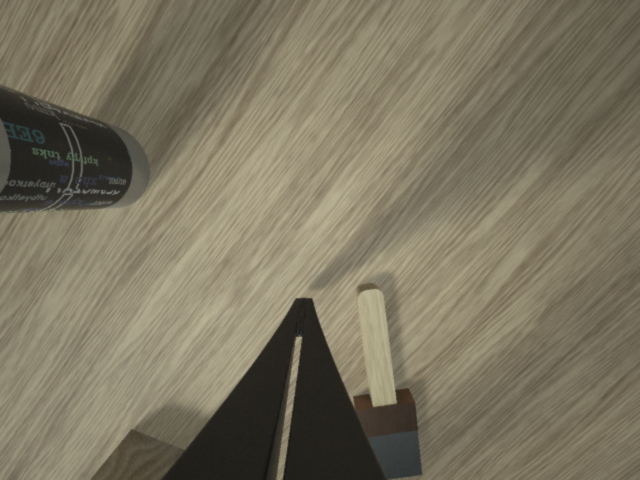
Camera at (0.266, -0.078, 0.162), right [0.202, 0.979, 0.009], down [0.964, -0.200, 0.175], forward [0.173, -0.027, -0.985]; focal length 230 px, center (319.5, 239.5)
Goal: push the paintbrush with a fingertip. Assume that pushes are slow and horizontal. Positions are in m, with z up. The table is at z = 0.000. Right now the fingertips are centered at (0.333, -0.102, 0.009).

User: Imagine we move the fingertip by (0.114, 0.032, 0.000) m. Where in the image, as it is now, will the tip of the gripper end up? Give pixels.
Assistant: (374, 425)

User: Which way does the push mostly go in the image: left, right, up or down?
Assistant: down

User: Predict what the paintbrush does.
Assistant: It slides, and turns counterclockwise by about 5° (seen from above).

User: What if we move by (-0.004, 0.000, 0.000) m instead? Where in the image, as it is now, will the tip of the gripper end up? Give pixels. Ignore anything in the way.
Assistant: (303, 294)

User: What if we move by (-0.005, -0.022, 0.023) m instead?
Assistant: (264, 316)

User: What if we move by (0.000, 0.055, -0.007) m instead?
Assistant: (378, 281)
